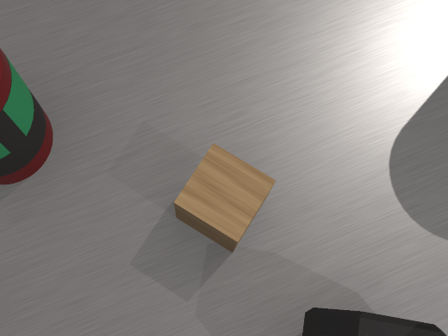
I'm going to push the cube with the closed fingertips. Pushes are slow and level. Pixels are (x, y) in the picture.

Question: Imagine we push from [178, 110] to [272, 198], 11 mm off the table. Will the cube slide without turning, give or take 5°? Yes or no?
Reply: No
